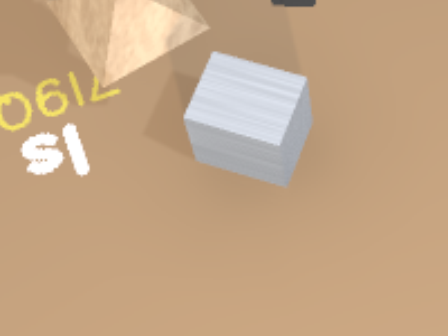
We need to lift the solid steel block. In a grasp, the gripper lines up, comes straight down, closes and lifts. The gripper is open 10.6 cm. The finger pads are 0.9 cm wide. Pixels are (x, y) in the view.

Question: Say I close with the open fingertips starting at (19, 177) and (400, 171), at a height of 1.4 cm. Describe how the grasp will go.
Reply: It slips out as the fingers close.
